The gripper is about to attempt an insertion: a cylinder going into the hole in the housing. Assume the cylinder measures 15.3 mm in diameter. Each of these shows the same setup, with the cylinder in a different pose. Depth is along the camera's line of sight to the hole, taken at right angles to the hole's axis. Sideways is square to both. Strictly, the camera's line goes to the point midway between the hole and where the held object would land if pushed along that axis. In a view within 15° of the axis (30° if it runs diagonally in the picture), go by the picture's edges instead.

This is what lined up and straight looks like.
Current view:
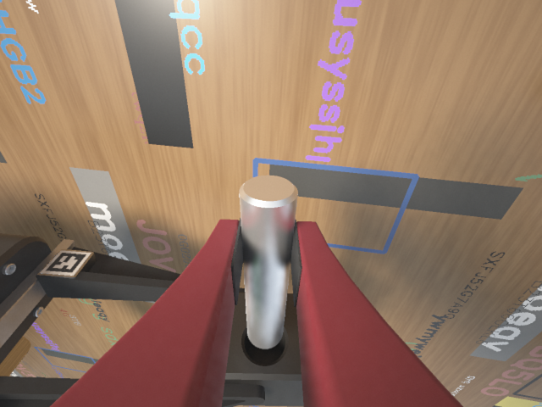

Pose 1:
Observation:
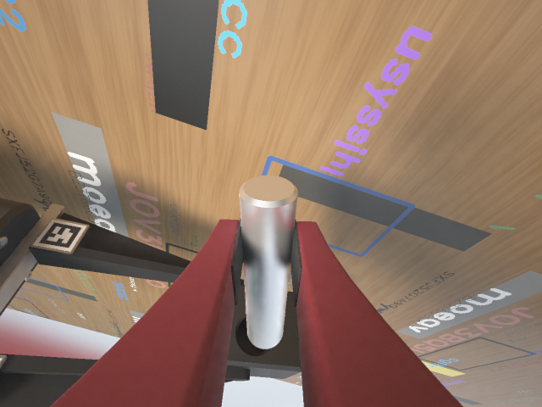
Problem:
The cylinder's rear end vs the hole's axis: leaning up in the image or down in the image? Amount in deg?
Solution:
13° up
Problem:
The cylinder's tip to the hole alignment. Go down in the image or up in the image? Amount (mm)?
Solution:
5.1 mm up
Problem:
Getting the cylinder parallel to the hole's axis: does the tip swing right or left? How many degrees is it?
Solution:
13° left
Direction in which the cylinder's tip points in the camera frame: [-0.03, 0.82, 0.57]

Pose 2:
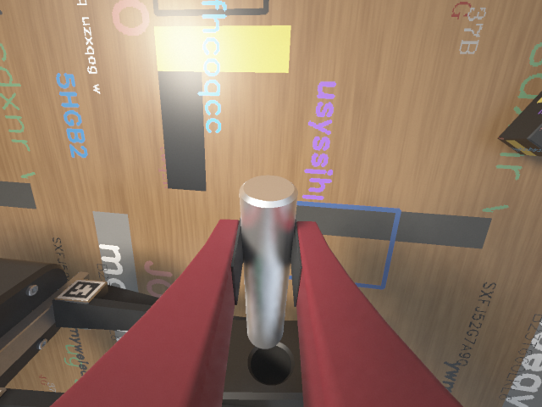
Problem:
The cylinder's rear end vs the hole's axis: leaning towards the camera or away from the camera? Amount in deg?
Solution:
16° towards
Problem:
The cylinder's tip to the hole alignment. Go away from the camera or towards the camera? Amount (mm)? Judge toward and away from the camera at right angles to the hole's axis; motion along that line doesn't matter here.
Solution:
0.6 mm towards
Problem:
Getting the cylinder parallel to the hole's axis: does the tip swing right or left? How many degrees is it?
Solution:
1° right
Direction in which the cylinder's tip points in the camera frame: [-0.03, 0.82, 0.57]

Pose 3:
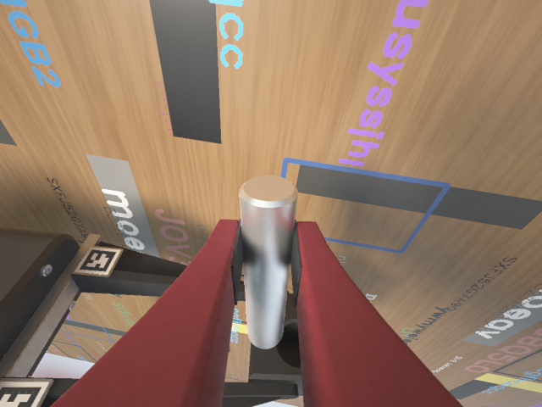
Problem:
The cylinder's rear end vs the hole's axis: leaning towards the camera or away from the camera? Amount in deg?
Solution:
6° away
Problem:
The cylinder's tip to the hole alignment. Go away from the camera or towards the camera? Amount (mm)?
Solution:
6.1 mm away
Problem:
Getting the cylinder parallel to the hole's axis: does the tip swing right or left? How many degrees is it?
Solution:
5° left
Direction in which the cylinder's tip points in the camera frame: [-0.03, 0.82, 0.57]

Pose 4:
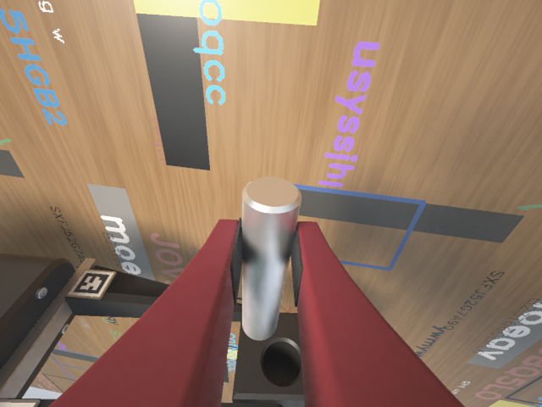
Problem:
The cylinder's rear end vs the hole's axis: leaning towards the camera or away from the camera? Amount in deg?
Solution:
2° towards
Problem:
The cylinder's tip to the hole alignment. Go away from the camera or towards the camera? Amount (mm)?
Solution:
4.6 mm towards
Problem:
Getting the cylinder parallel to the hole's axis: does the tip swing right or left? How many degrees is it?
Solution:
2° right
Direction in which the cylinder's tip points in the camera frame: [-0.08, 0.78, 0.62]

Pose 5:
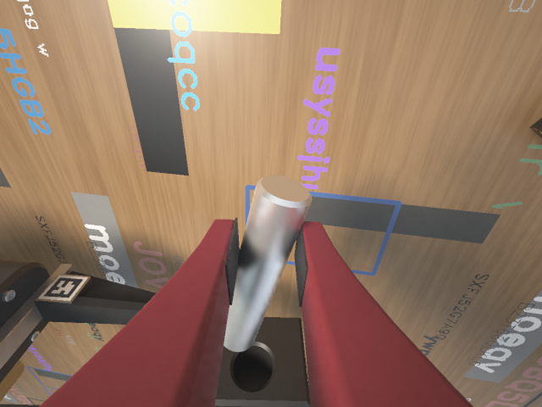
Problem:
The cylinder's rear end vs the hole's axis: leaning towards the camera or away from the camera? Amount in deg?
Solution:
3° towards
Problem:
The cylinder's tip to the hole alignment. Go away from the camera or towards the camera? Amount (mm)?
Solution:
2.7 mm towards
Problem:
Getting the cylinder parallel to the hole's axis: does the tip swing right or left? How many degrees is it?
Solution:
13° right
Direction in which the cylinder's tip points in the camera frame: [-0.25, 0.82, 0.52]

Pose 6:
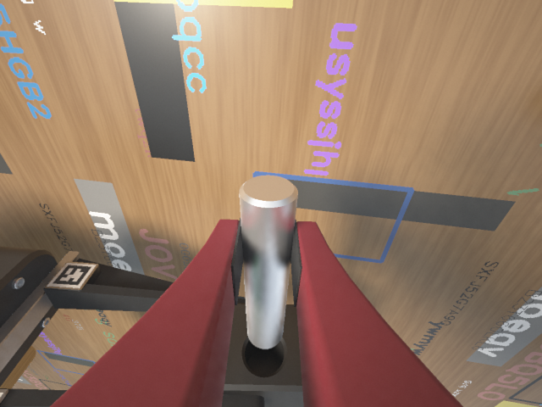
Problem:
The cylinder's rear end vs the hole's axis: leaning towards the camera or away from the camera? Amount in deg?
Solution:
0°
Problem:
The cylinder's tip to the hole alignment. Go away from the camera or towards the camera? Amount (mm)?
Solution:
1.0 mm towards
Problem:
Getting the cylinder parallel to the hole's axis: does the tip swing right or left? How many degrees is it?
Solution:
0°
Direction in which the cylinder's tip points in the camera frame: [-0.03, 0.82, 0.57]

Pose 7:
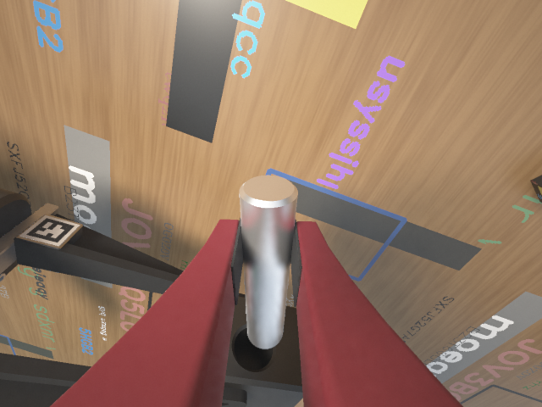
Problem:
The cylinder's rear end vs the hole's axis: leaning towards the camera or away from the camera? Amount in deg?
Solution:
9° towards
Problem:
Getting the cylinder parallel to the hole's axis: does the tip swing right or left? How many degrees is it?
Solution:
13° left
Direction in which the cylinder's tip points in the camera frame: [-0.03, 0.82, 0.57]
